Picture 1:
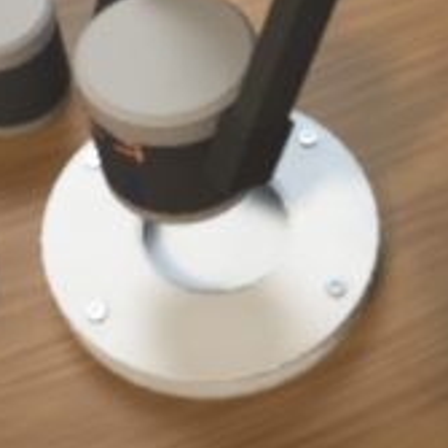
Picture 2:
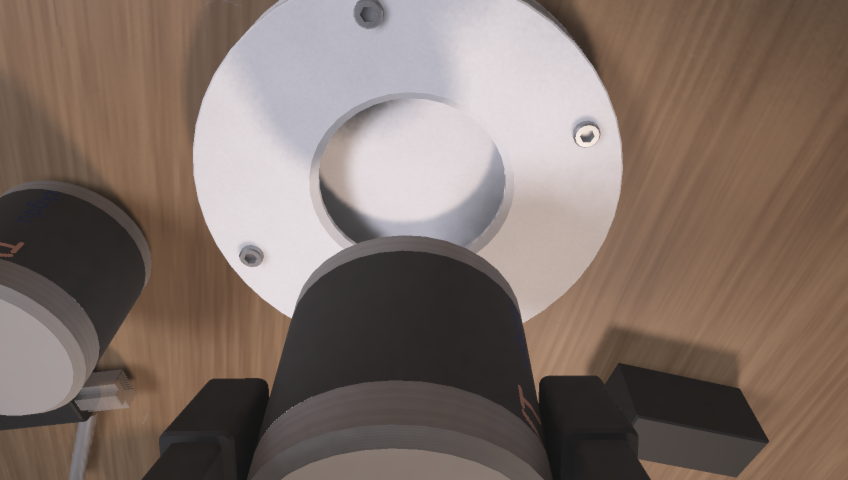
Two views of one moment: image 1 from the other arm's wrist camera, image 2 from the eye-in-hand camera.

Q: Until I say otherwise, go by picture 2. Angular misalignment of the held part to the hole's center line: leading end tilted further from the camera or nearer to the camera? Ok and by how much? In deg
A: 0°
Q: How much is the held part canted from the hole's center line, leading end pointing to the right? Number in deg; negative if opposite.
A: 0
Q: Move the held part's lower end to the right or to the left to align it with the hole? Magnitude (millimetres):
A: 0.4 mm left
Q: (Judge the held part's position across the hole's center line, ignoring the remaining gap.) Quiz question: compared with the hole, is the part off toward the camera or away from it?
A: Away from it
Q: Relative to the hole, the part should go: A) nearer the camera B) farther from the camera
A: A
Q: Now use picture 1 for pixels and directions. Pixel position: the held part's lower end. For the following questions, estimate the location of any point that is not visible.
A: (182, 159)
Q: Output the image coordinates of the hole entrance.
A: (215, 222)
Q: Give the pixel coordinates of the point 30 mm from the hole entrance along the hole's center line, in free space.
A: (208, 168)
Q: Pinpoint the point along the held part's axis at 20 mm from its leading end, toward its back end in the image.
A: (175, 115)
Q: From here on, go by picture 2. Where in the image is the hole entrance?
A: (411, 190)
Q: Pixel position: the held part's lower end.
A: (408, 322)
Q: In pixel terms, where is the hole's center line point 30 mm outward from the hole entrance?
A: (408, 260)
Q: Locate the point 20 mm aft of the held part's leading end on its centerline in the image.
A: (405, 398)
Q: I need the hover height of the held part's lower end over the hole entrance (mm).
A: 40.7
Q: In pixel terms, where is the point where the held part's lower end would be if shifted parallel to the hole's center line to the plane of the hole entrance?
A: (412, 217)
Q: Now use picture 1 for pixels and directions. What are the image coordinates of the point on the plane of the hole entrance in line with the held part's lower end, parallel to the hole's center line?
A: (194, 235)
